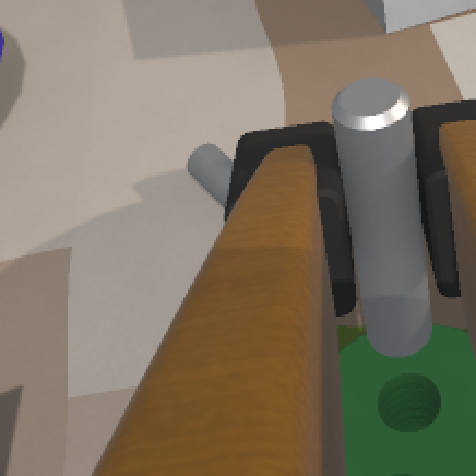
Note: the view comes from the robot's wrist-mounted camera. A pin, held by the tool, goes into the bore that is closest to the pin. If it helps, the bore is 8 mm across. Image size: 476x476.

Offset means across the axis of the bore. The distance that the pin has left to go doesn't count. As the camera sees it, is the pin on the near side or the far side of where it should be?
the far side
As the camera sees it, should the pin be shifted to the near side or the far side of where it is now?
the near side
